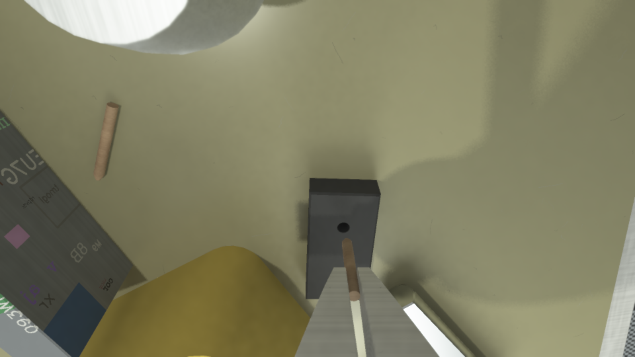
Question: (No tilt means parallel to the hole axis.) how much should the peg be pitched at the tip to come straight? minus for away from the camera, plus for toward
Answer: +6°

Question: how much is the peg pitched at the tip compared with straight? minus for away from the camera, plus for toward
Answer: -6°

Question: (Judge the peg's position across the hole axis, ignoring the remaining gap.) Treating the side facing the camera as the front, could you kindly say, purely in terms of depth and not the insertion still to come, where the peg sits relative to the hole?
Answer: Behind it

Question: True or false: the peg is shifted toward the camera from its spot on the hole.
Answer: False
